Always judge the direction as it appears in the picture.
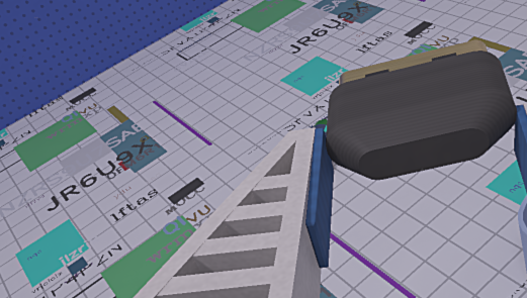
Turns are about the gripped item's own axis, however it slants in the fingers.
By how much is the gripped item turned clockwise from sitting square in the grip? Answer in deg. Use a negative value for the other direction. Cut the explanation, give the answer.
-7

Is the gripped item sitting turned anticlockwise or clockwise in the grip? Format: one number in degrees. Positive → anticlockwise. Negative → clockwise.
7
